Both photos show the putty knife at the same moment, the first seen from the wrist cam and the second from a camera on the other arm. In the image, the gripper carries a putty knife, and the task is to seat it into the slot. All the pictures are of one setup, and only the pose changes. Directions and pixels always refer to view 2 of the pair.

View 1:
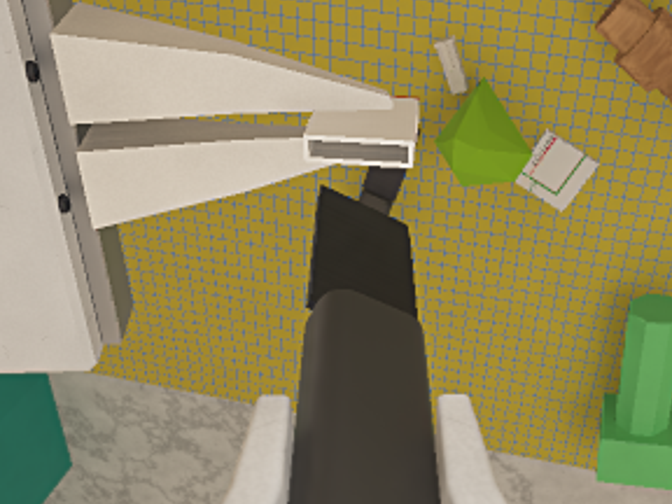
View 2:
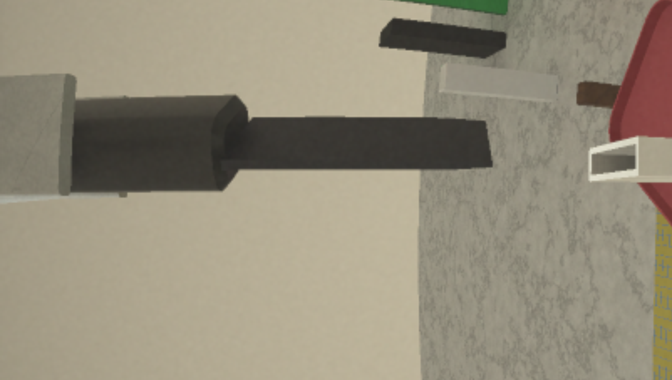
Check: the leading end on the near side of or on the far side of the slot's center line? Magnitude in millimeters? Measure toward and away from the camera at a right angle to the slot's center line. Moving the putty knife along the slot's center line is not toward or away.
far side, 4.1 mm

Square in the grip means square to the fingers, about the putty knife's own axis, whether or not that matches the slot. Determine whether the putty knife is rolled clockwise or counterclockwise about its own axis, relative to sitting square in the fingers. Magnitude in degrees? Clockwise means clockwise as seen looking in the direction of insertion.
clockwise, 26.6 degrees

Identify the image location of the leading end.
(488, 142)

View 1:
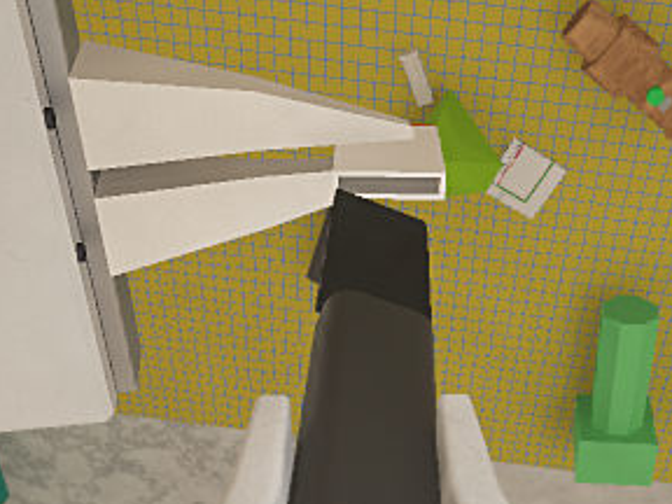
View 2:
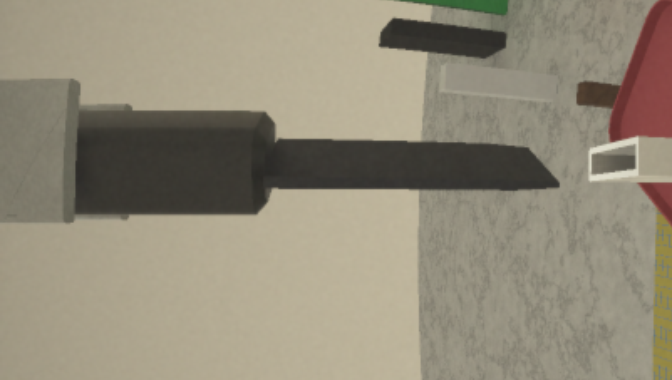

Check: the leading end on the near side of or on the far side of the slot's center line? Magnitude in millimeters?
near side, 2.5 mm

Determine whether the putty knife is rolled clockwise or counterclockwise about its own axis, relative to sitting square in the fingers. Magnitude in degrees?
clockwise, 20.7 degrees

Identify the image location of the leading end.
(542, 166)

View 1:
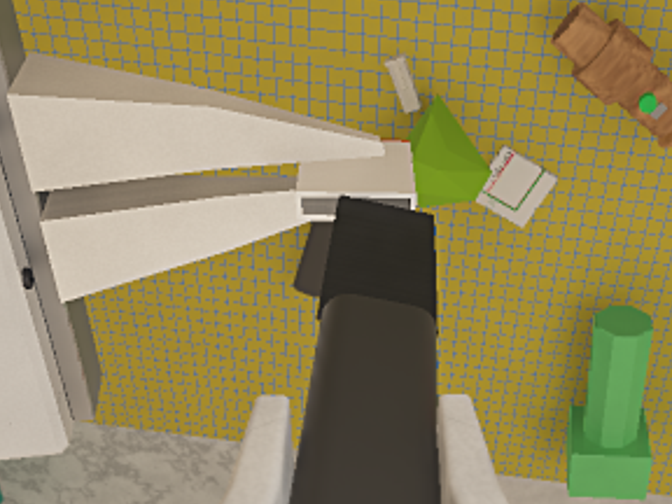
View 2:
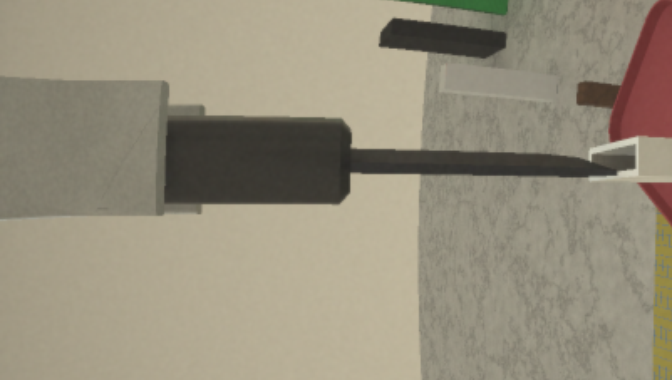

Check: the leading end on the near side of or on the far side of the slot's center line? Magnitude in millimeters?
far side, 7.0 mm

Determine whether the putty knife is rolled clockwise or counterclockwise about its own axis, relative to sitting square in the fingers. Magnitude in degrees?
clockwise, 10.7 degrees

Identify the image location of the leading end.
(596, 165)

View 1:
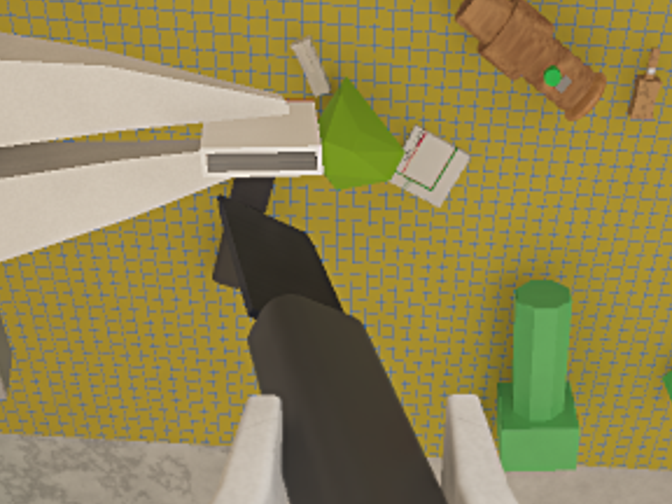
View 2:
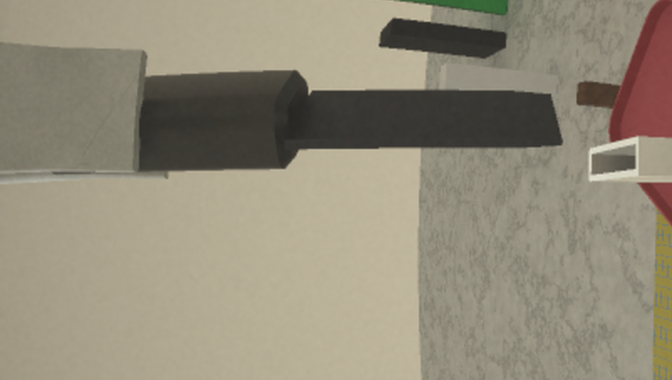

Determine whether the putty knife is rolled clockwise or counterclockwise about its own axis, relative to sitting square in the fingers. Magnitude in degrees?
clockwise, 31.4 degrees

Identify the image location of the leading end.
(556, 117)

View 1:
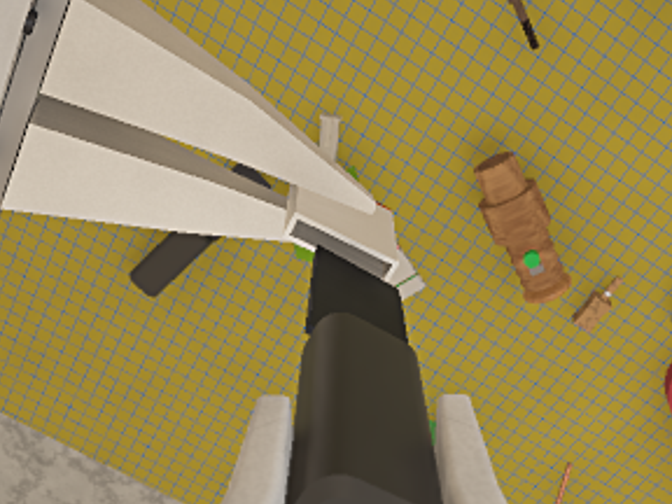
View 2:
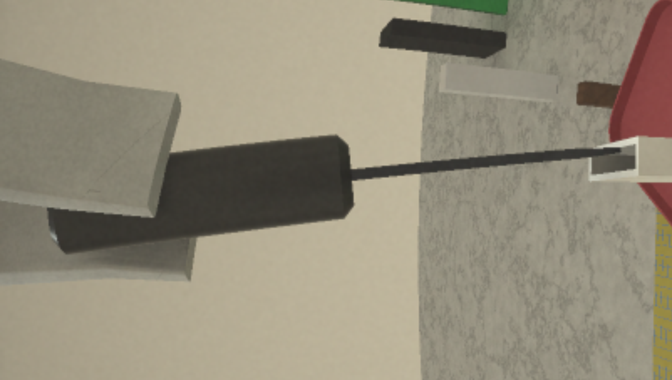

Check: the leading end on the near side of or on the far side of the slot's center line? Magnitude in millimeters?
far side, 5.5 mm

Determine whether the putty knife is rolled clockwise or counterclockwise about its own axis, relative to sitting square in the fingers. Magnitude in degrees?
clockwise, 30.1 degrees

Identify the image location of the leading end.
(598, 152)

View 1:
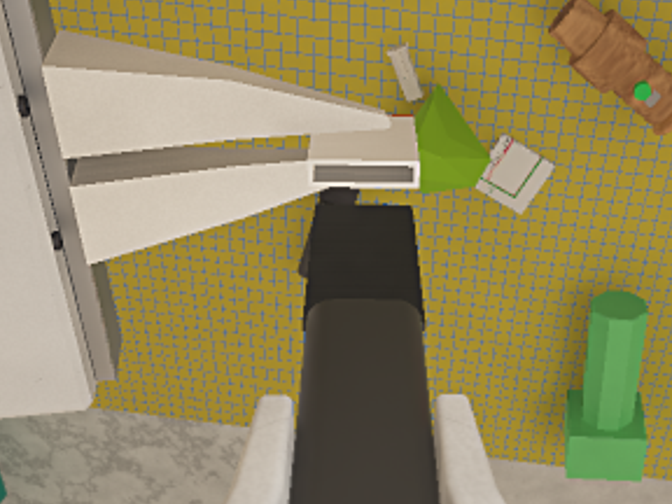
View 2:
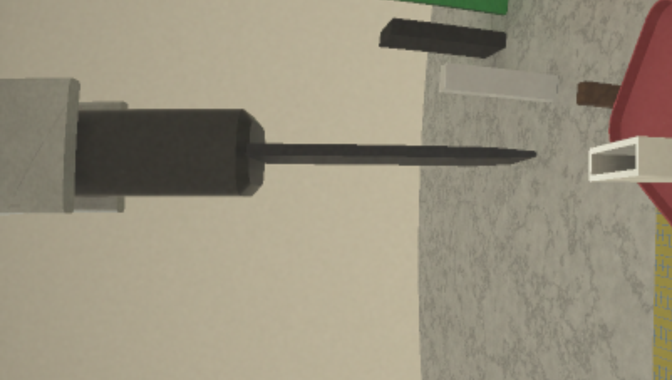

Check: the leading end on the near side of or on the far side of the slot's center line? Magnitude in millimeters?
0.0 mm

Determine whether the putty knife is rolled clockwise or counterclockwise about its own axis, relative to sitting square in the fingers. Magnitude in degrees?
0.0 degrees

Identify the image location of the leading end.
(522, 158)
